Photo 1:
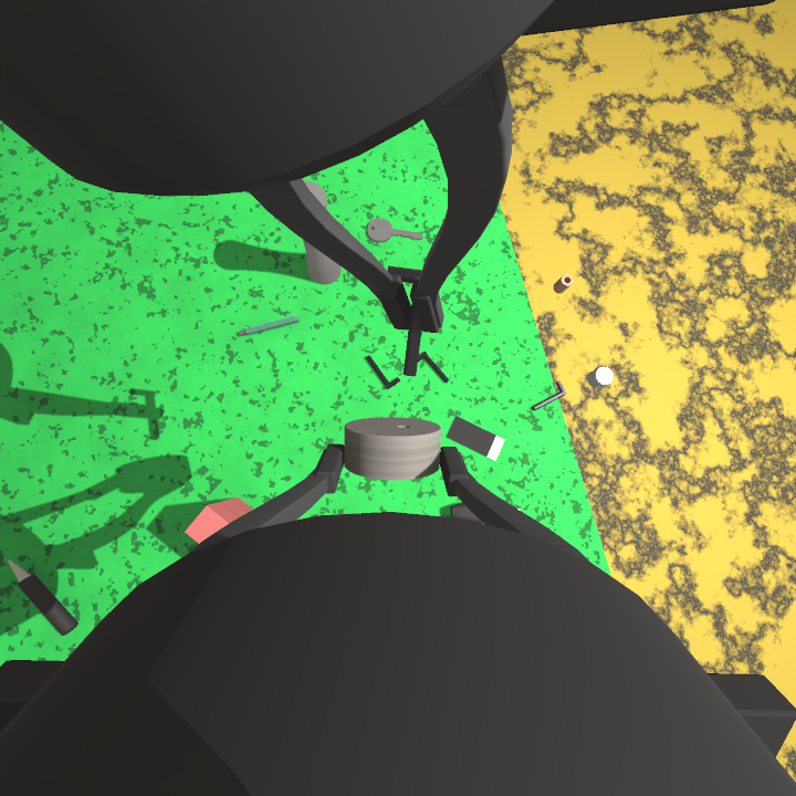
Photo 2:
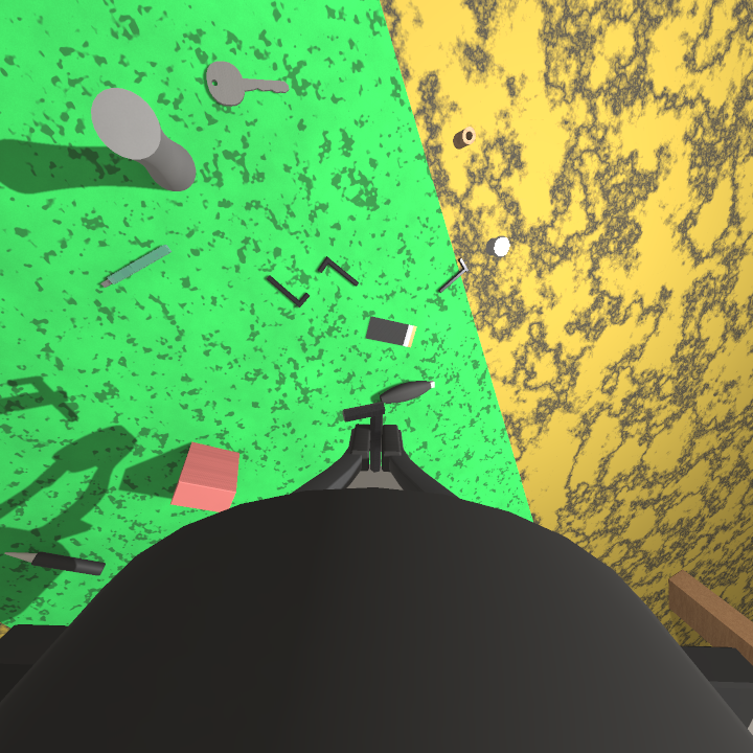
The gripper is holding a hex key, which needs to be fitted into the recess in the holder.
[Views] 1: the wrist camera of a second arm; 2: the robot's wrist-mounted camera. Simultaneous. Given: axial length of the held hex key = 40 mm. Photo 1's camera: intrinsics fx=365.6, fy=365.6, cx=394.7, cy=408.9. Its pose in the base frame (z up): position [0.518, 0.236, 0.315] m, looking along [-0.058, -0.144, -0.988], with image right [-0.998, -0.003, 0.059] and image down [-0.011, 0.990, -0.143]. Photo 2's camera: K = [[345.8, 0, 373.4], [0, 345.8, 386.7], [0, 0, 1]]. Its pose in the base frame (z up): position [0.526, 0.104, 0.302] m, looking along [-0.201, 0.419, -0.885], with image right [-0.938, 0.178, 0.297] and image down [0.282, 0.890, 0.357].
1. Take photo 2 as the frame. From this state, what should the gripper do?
Tilt the hex key's tail end 6 deg left, pivoting on its tip. Move the hex key 1.3 mm left and 2.4 mm closer to the camera. Then guide it straight in.
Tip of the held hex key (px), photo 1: (409, 375)
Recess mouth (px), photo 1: (404, 426)
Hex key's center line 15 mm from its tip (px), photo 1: (414, 337)
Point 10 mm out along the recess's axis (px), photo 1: (404, 401)
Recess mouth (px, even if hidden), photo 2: (376, 497)
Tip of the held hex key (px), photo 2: (375, 468)
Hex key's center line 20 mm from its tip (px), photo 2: (376, 439)
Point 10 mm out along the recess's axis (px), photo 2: (375, 485)
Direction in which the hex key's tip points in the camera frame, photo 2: [-0.01, 0.77, 0.64]
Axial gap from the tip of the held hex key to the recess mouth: 20.1 mm
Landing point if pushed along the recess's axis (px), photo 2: (378, 492)
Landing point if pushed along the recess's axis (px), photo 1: (408, 425)
